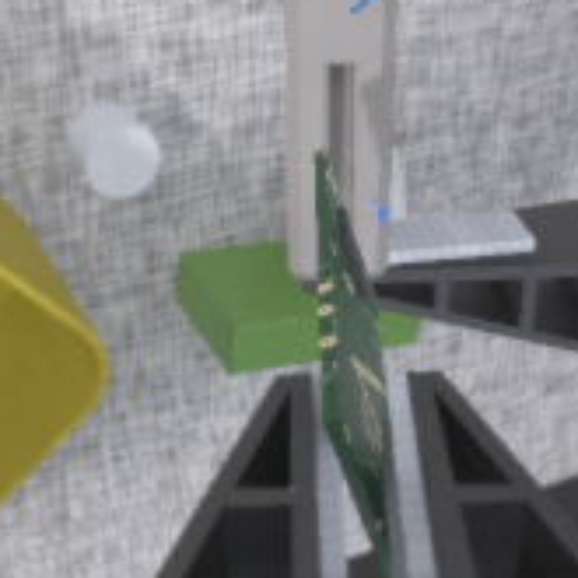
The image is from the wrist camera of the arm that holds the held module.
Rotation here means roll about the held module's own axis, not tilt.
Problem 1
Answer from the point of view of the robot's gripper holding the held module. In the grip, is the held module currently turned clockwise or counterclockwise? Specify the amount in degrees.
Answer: 18° counterclockwise
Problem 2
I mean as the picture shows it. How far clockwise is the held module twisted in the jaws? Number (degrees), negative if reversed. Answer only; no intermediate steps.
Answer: -18
